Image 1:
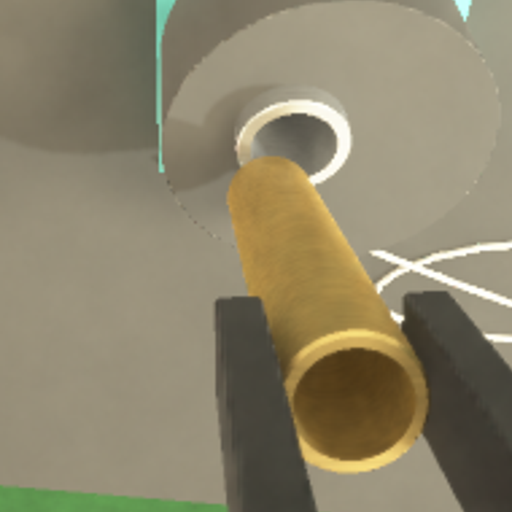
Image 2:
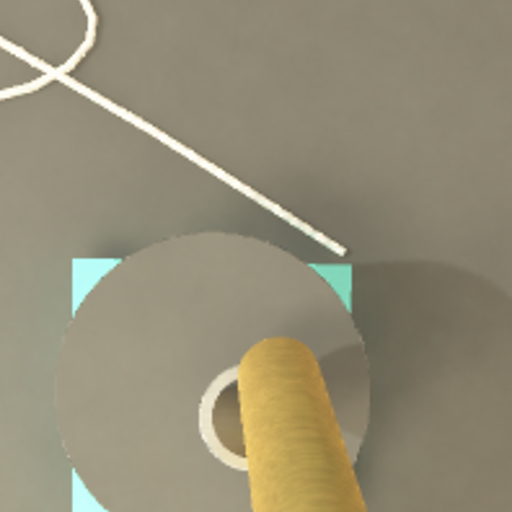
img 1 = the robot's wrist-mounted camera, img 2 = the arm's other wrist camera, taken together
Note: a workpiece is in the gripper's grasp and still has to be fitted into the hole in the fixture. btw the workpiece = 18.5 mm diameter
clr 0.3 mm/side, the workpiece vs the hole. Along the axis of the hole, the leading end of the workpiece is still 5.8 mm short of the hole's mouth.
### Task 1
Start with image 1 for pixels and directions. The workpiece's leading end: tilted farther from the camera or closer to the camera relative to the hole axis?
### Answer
farther
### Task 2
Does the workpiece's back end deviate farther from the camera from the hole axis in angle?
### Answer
no
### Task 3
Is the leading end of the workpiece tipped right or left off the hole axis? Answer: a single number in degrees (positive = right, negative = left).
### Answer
-5
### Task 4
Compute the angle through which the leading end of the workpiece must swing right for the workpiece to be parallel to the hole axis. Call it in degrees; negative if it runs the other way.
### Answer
5
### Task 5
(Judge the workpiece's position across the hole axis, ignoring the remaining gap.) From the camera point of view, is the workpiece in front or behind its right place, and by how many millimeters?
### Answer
Behind, 8 mm
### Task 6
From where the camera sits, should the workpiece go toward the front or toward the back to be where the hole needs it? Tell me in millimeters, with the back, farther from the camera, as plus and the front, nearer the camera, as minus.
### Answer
-8 mm
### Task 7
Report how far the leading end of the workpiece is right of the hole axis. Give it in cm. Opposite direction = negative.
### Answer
-0.7
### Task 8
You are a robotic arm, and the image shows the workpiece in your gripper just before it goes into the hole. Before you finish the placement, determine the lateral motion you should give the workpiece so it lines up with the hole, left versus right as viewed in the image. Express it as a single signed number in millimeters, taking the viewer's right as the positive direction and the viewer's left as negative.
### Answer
+7 mm
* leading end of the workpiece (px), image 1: (270, 197)
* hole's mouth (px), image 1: (294, 148)
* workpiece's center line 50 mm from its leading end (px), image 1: (303, 280)
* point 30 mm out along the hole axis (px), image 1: (313, 249)
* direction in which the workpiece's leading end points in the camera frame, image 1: [-0.02, -0.23, 0.97]
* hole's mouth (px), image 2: (252, 417)
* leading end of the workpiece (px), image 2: (278, 376)
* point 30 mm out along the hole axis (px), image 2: (263, 412)
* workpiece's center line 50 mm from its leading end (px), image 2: (303, 489)
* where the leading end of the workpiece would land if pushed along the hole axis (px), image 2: (275, 378)
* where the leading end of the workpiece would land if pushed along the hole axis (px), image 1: (267, 179)
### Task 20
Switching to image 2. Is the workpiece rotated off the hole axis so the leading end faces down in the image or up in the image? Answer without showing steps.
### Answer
up
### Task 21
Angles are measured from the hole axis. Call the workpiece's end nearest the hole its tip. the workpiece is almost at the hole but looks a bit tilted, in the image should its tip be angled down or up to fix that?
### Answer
its tip should be angled down.
